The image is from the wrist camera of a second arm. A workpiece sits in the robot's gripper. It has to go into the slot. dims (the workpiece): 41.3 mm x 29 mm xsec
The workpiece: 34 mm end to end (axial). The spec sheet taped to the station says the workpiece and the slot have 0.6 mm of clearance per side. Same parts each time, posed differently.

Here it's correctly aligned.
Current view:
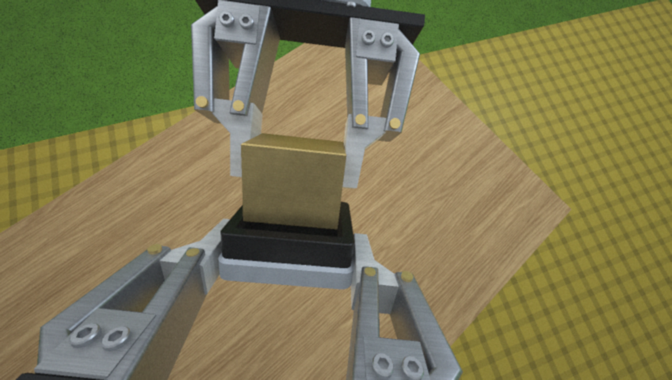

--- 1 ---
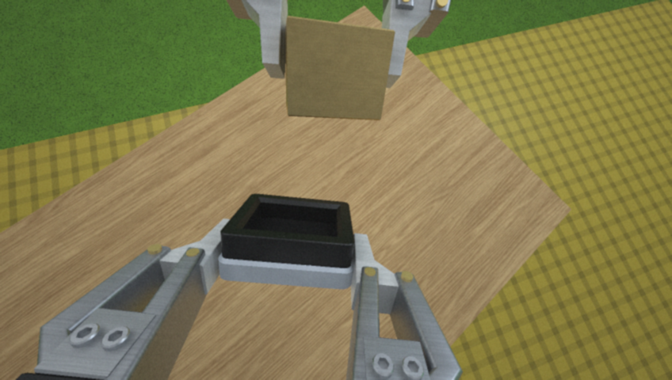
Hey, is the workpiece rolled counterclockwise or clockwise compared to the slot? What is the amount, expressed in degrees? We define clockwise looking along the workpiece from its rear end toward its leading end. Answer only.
12° counterclockwise
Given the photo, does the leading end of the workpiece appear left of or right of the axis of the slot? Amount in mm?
13.2 mm right
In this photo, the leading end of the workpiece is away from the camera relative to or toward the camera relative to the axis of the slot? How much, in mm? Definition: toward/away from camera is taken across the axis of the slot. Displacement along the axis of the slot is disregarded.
13.8 mm away
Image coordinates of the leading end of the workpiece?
(330,112)
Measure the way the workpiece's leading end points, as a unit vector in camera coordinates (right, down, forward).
[-0.08, 0.89, 0.45]

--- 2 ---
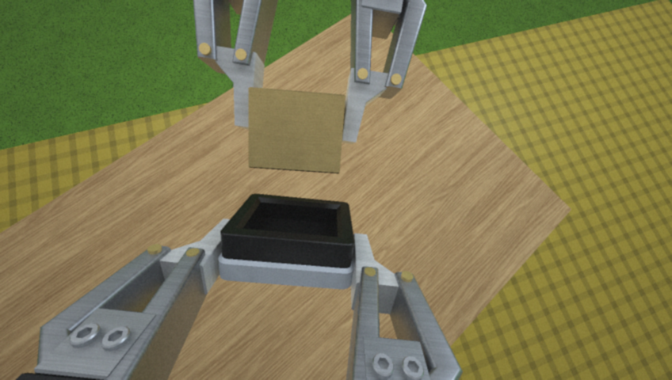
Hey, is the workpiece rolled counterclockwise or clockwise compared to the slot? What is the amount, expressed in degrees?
0°
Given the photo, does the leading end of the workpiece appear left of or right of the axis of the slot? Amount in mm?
0.3 mm right
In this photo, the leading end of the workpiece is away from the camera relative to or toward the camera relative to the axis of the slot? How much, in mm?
11.9 mm away
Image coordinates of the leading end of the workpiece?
(298,167)
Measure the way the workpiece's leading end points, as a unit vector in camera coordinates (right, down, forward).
[-0.07, 0.98, 0.21]

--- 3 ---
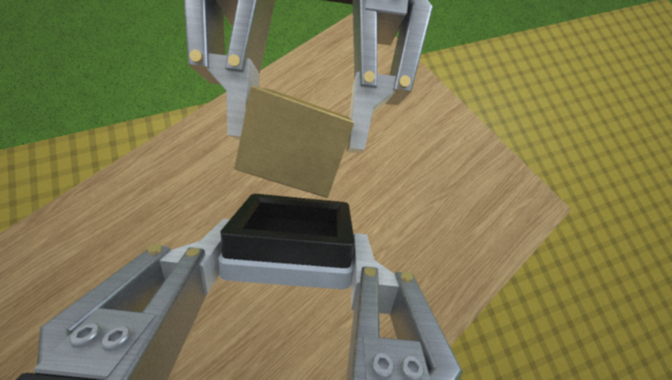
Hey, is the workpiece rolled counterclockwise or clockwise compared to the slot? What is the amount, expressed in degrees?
0°
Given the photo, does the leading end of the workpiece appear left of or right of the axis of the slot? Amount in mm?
4.5 mm left
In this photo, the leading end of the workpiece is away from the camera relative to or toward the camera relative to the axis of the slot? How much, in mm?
4.7 mm away
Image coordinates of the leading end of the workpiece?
(287,175)
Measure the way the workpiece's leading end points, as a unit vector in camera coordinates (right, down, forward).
[-0.32, 0.89, 0.32]

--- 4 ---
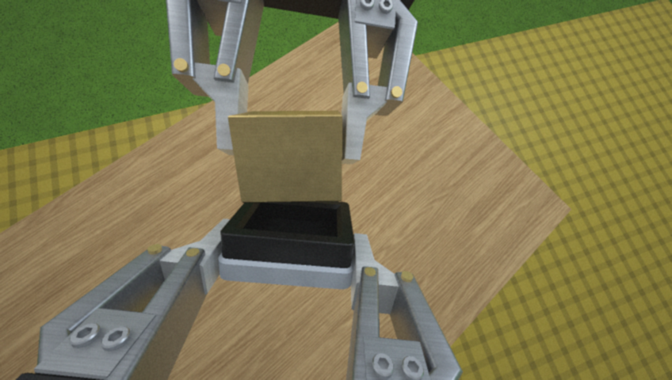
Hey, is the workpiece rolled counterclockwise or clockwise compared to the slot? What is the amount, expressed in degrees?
1° counterclockwise
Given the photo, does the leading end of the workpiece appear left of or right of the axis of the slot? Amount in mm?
0.1 mm left
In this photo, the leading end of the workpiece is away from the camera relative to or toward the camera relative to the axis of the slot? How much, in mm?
2.6 mm toward
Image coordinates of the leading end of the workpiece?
(296,189)
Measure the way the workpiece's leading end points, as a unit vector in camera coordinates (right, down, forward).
[0.01, 0.93, 0.36]

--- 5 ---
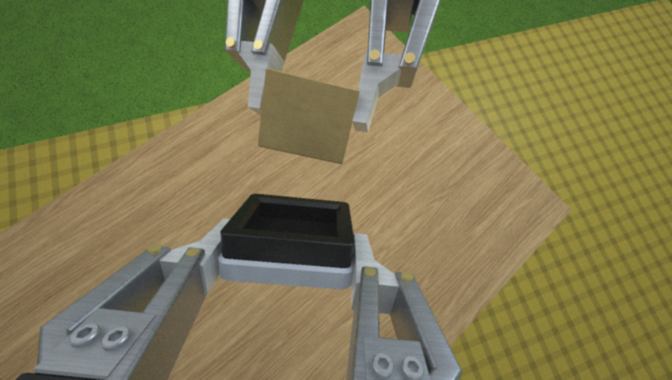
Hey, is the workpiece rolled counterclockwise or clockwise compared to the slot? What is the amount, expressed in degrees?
0°
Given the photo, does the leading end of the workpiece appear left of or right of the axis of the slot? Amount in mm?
2.6 mm right
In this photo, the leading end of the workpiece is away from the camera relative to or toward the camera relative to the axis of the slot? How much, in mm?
20.7 mm away
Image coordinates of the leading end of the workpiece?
(304,149)
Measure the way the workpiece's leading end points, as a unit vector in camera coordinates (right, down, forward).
[-0.22, 0.91, 0.35]

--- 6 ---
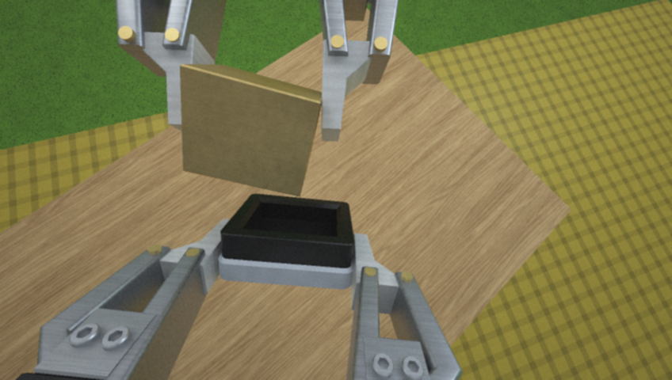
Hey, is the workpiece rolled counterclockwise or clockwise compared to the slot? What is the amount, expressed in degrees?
1° counterclockwise
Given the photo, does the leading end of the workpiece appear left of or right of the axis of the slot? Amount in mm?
18.1 mm left
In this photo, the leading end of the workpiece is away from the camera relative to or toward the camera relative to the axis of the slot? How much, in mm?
8.7 mm toward
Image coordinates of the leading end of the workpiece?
(255,169)
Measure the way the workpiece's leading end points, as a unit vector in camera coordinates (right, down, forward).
[-0.25, 0.86, 0.44]

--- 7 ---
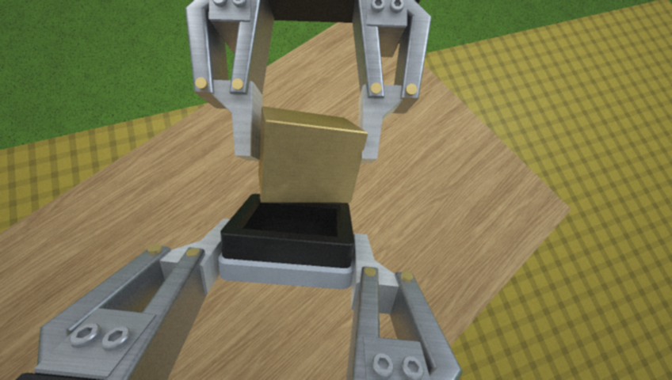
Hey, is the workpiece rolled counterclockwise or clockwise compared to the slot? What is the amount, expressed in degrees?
18° counterclockwise
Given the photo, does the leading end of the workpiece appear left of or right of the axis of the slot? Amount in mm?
2.9 mm right
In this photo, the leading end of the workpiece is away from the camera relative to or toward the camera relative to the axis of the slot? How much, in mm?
4.0 mm away
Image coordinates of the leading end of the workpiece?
(302,188)
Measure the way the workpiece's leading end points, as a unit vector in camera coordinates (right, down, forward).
[-0.18, 0.88, 0.43]
